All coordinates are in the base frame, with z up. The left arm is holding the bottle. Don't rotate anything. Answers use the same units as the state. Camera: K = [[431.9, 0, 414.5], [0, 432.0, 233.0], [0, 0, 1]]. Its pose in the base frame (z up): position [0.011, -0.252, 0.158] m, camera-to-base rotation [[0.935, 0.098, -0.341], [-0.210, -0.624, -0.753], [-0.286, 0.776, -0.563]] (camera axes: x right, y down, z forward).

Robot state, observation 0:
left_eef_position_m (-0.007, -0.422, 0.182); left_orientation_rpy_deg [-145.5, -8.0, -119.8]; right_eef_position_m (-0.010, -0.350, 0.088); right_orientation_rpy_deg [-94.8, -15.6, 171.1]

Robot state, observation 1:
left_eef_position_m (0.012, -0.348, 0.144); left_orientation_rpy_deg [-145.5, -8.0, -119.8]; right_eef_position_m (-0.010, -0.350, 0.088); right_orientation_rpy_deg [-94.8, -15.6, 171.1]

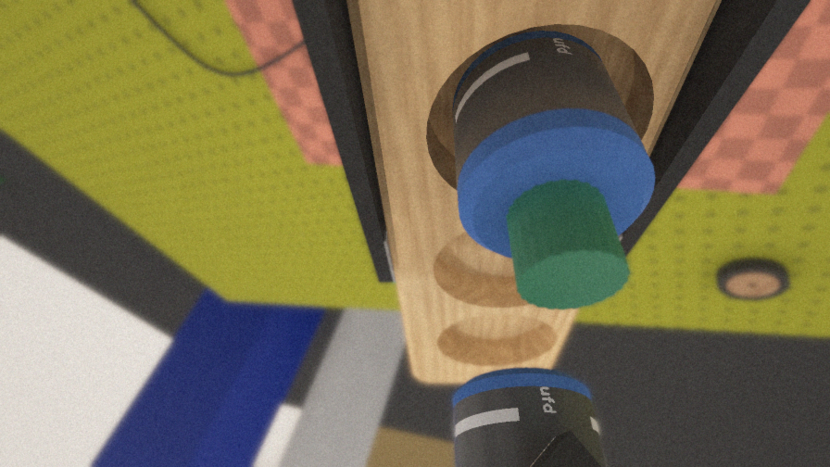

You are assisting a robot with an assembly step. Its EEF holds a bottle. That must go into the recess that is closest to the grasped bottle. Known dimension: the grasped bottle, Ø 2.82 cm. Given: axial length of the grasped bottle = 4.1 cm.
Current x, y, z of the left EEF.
(0.012, -0.348, 0.144)

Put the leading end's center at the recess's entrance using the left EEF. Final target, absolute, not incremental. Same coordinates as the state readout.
(0.006, -0.345, 0.116)
